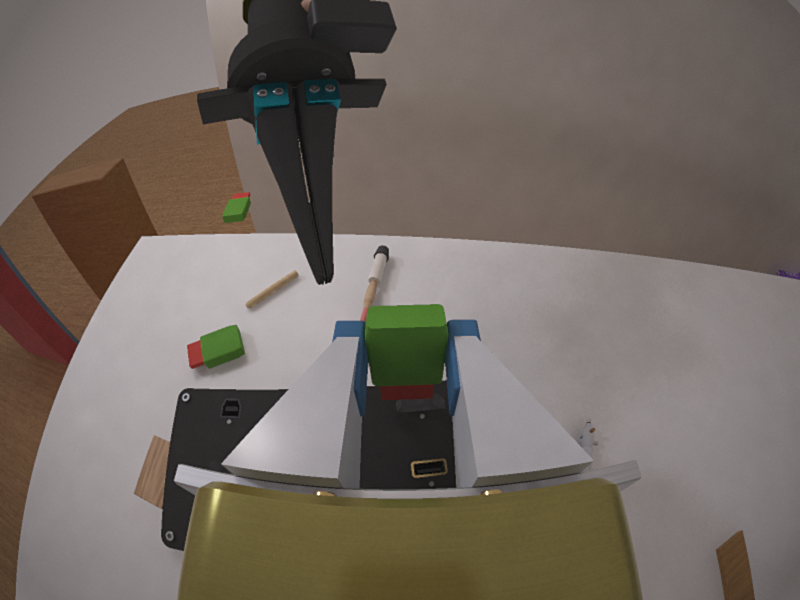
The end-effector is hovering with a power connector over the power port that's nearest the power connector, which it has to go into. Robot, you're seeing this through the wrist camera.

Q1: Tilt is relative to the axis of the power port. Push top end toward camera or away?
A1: toward
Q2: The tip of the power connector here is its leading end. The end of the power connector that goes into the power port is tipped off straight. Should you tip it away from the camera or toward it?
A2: away
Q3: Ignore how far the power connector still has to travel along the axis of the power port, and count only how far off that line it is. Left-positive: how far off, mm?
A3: 6 mm
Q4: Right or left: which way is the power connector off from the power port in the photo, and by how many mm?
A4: Left, 6 mm
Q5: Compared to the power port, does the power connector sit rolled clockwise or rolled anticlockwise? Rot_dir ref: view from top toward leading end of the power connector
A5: clockwise
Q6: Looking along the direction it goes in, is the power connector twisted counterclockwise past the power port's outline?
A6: No.
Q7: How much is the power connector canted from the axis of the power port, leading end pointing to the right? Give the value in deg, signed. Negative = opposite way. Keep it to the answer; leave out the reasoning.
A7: +4
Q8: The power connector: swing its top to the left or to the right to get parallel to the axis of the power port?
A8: right
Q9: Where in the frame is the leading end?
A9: (406, 392)
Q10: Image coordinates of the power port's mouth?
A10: (420, 402)
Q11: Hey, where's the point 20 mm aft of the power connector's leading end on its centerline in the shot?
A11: (406, 364)
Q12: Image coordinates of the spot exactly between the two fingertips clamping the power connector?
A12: (406, 336)
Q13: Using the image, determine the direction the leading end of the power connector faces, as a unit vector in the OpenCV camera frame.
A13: [0.00, 0.74, 0.67]
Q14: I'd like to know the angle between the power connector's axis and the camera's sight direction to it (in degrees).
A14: 31°
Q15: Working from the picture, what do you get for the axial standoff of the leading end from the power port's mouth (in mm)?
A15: 7 mm
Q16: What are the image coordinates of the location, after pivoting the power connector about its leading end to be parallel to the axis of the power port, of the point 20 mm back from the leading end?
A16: (409, 370)
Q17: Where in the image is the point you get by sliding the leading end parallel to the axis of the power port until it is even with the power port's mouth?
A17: (406, 398)
